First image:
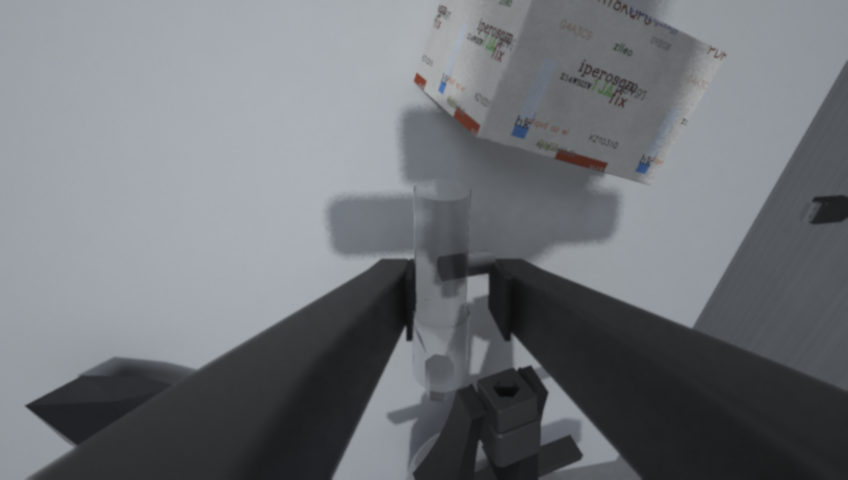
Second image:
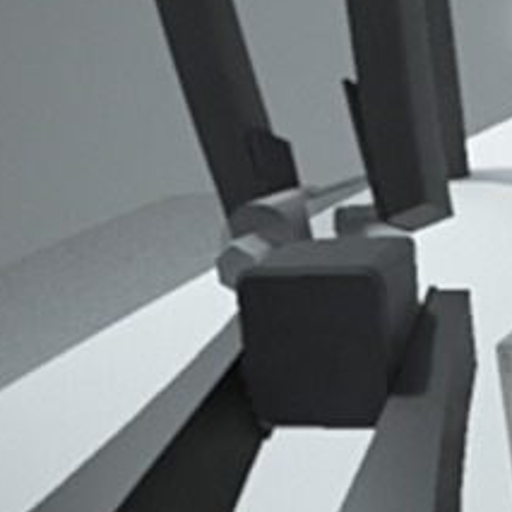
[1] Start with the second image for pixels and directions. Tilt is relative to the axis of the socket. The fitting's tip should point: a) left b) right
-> b
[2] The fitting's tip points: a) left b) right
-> a
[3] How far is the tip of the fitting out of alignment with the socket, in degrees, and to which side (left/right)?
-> 6 degrees, left
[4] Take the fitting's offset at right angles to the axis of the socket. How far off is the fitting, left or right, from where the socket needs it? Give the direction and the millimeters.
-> 24.2 mm left
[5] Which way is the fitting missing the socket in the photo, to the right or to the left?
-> It's missing it to the left.
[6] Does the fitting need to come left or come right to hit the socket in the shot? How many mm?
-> Right, 24.2 mm
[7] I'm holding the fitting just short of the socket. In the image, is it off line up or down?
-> up
